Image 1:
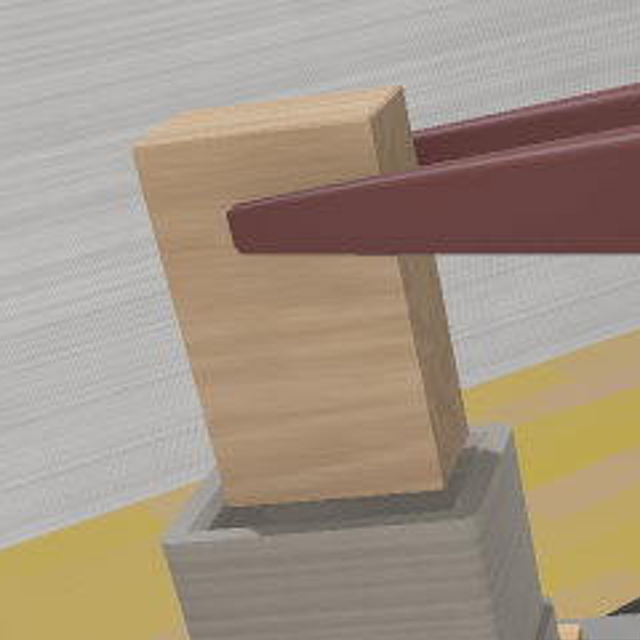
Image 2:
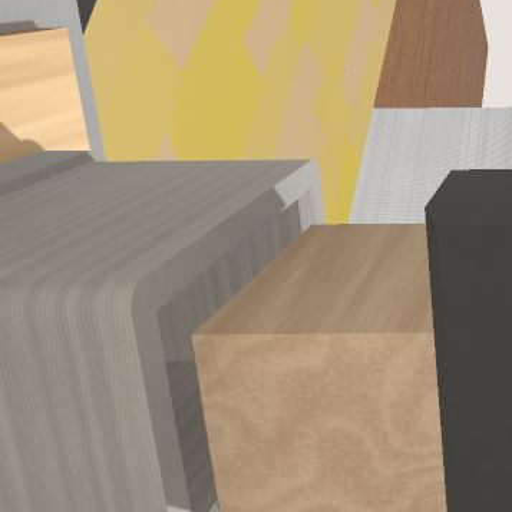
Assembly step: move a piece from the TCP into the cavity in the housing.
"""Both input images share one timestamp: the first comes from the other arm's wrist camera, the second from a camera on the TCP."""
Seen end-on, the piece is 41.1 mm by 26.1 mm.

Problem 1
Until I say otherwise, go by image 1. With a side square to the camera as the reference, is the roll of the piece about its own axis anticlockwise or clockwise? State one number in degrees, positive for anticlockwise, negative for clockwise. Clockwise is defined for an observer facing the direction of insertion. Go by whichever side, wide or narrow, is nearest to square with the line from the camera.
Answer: -18
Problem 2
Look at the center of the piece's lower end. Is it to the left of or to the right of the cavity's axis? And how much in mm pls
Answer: Right, 2.1 mm
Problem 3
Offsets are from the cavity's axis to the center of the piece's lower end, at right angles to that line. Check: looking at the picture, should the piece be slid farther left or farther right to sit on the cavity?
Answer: Farther left
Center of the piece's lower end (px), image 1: [352, 472]
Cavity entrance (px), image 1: [343, 480]
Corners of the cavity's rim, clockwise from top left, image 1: [249, 457], [477, 436], [447, 506], [199, 526]
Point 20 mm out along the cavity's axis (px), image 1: [320, 381]
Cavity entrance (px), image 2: [265, 342]
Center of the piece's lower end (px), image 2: [268, 349]
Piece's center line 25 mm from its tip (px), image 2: [432, 347]
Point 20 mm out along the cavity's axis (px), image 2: [393, 341]
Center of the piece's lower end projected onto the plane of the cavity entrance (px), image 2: [259, 349]
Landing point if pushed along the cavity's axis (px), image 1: [354, 479]
